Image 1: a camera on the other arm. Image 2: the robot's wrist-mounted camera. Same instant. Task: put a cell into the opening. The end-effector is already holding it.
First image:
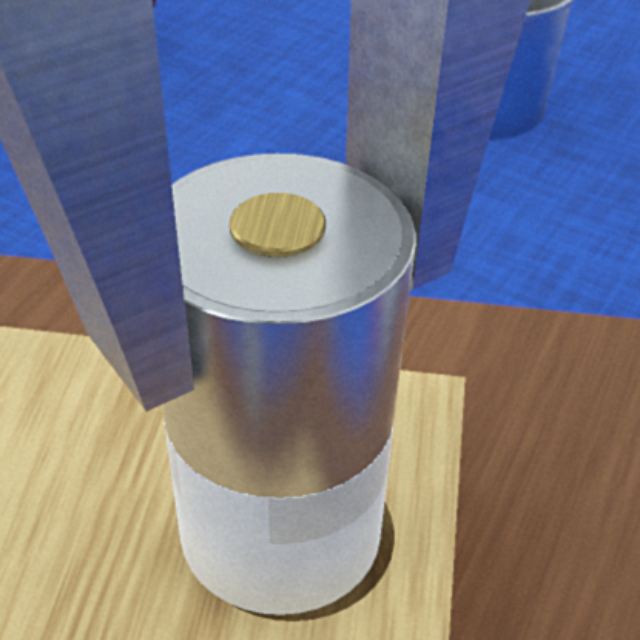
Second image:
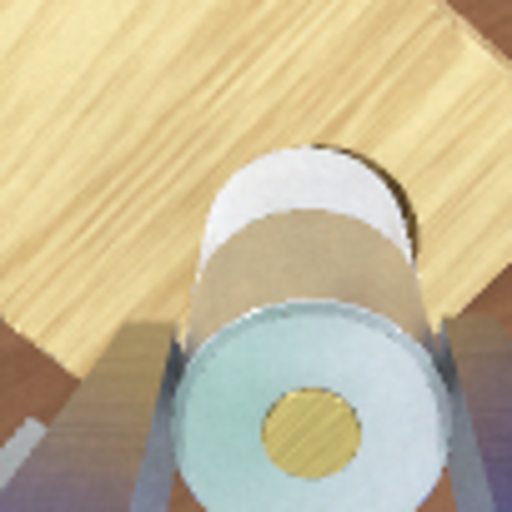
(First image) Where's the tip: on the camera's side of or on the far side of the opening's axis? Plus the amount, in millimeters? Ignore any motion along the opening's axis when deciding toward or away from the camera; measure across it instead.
Camera's side, 0.4 mm
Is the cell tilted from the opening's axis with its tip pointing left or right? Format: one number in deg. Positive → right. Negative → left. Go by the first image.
-1
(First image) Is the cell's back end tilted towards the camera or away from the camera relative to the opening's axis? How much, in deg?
0°
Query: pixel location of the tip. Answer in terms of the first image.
x=280, y=528
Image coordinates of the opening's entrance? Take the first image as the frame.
x=292, y=532
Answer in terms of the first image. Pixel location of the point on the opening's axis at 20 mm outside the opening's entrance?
x=292, y=455
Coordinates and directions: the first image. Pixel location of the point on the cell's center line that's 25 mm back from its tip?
x=279, y=428
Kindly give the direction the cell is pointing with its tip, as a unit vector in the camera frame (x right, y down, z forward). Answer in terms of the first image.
[0.00, 0.67, 0.74]
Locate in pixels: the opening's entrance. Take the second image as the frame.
x=316, y=242
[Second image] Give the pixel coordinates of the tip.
x=305, y=241
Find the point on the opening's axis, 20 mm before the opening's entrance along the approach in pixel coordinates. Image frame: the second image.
x=318, y=289
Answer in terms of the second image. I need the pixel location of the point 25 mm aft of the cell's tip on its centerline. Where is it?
x=307, y=303
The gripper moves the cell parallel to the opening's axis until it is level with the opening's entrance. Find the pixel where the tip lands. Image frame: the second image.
x=305, y=238
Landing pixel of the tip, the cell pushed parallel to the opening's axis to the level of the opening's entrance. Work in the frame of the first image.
x=280, y=534
